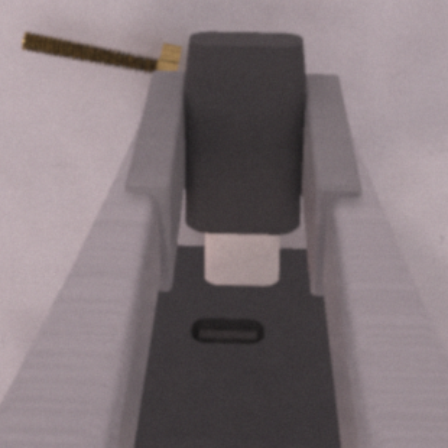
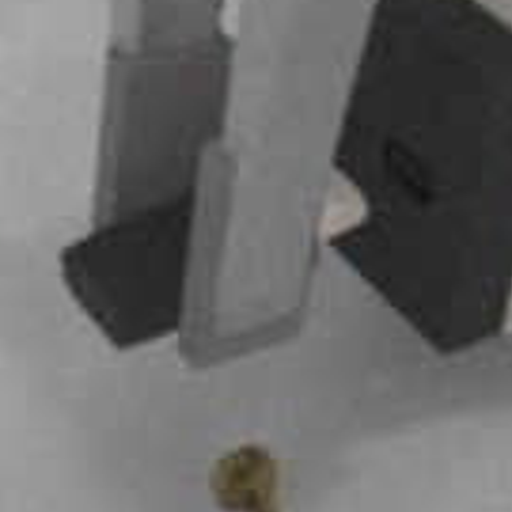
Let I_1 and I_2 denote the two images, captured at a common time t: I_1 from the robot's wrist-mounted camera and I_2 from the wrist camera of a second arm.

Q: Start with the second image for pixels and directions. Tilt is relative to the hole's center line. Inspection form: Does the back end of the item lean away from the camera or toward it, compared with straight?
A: The back end leans 5° away from the camera.
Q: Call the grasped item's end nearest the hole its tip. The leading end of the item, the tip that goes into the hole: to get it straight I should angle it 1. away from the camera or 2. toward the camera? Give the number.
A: 1
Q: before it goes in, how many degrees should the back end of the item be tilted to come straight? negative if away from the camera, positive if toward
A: +5°
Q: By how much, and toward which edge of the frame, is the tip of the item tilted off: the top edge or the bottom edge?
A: 5° toward the top edge
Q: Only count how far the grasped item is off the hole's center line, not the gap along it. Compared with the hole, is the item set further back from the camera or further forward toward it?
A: Further back
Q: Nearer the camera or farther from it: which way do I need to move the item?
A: Nearer the camera.
